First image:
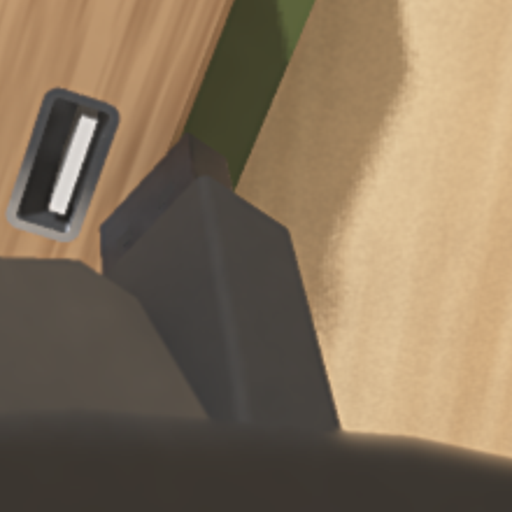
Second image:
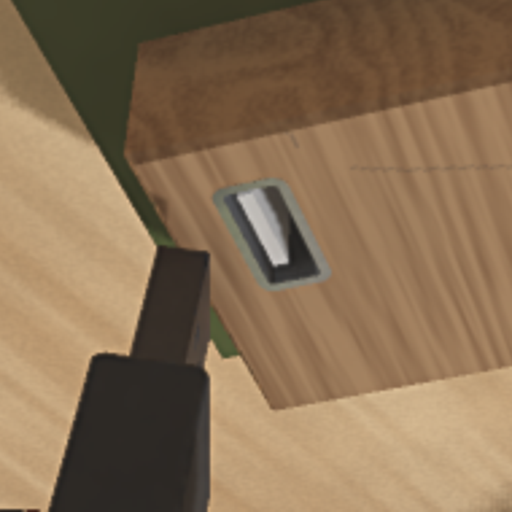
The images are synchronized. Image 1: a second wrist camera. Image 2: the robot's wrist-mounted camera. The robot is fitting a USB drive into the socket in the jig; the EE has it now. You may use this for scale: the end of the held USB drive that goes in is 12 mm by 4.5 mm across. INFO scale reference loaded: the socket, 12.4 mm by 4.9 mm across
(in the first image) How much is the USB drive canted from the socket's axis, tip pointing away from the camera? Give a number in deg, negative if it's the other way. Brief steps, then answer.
Tip at x=161, y=192
20 mm back along its center line: x=180, y=343
If it were straight, that would be at x=154, y=324
The difference has a component of 16.6 px away from the camera
At about 11.65 px/mm, that's 16.6 / 11.65 = 1.4 mm
Its back end leans asin(1.4 / 20) = 4° that way, so its tip points toward the camera
Answer: -4

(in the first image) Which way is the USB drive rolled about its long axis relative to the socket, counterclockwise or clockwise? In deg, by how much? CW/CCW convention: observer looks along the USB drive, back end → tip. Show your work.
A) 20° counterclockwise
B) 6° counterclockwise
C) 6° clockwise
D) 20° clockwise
Across its tip, its midline runs from x=118, y=239 to x=207, y=143
Matched to the socket, that would run from x=139, y=248 to x=185, y=134
So it's rolled about 20° clockwise
Answer: D

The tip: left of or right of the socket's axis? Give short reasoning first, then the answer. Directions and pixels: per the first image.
Tip at x=161, y=192, socket at x=61, y=167
Gap along the axis ≈ 2.4 mm
Pushed straight in, it lands at x=162, y=180
Its miss has a component of 101.6 px right
Scale that way ≈ 11.64 px/mm
Offset = 101.6 / 11.64 = 8.7 mm
Answer: right
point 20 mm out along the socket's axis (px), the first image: x=35, y=291
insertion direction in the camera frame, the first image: [0.00, -0.49, 0.87]
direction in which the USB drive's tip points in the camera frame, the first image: [-0.09, -0.56, 0.82]
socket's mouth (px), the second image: x=272, y=235
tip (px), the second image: x=184, y=291
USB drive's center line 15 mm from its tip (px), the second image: x=145, y=459
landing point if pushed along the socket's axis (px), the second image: x=186, y=268
